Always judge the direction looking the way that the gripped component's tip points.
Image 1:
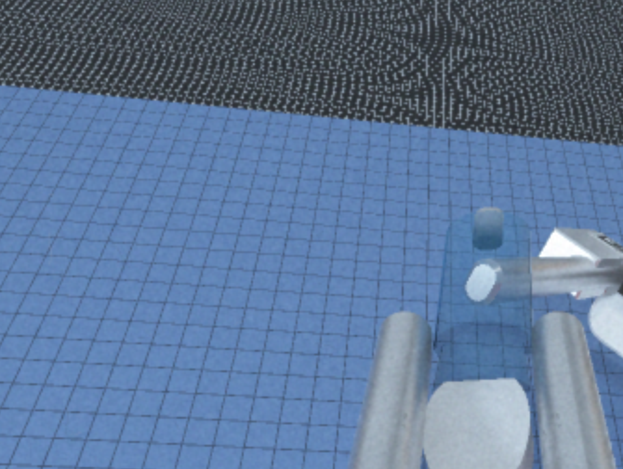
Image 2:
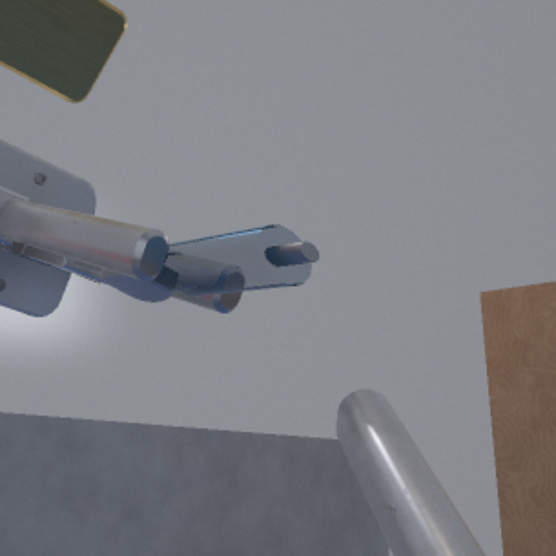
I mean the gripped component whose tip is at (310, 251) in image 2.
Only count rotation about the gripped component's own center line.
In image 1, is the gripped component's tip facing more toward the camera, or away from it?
away

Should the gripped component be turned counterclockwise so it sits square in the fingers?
no
